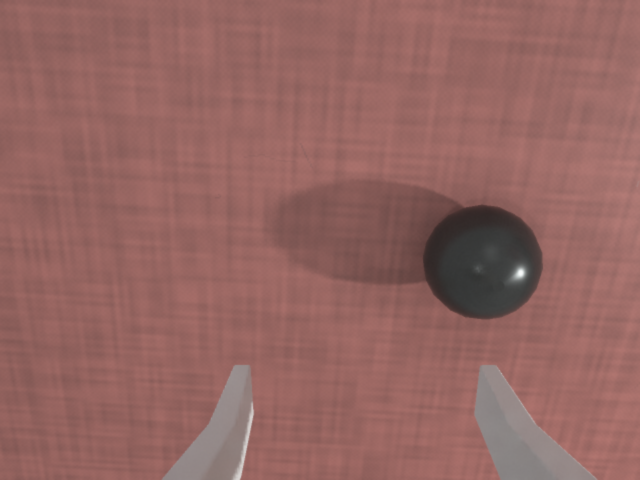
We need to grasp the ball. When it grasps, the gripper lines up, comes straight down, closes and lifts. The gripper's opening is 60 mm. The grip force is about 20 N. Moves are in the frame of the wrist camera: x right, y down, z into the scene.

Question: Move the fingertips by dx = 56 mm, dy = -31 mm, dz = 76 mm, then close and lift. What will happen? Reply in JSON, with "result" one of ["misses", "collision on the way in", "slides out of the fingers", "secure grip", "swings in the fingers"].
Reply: {"result": "secure grip"}

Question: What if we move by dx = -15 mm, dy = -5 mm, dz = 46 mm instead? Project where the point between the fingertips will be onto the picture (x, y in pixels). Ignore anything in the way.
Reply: (309, 340)

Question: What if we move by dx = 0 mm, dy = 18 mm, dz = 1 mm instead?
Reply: (363, 455)

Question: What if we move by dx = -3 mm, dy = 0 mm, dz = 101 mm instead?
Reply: (338, 327)

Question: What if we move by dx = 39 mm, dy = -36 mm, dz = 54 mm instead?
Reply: (458, 250)

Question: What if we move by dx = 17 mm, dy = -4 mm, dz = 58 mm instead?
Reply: (397, 335)

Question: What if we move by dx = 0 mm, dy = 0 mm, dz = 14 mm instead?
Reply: (360, 377)

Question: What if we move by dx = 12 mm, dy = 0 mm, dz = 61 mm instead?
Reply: (383, 345)
